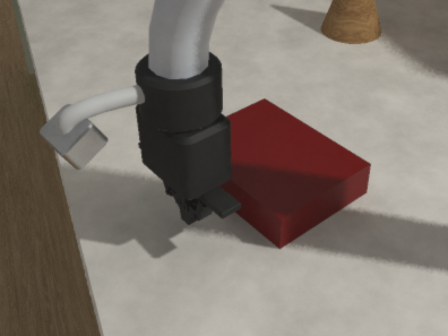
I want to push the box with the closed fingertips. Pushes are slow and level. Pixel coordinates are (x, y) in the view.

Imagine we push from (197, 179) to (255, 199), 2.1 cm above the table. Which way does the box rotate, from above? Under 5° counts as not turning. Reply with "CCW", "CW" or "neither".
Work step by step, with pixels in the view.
In the view, it goes mostly right.
The center of mass is at (271, 165).
The push's line passes below the center of mass.
Pushing right, below the center of mass, turns it counterclockwise.
Answer: CCW
